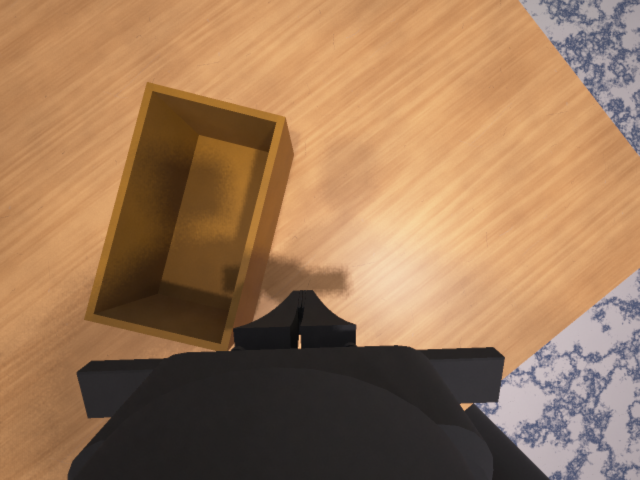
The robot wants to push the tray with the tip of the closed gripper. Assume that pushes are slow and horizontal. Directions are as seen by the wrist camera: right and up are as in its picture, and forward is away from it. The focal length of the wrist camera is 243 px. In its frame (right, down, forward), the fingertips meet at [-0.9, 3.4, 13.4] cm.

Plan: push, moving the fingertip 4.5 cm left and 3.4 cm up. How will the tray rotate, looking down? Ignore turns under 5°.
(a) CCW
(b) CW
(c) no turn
c
